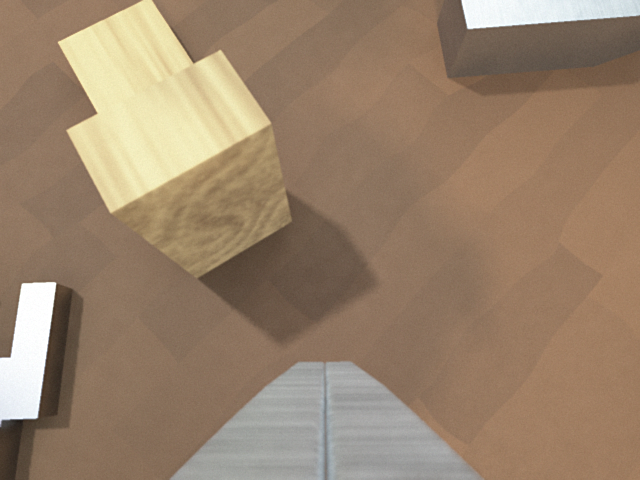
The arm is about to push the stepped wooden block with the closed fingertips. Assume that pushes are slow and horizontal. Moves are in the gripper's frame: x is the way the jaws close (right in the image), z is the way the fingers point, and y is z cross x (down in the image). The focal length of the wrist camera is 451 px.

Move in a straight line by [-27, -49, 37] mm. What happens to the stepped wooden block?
It slides, and turns counterclockwise by about 5° (seen from above).
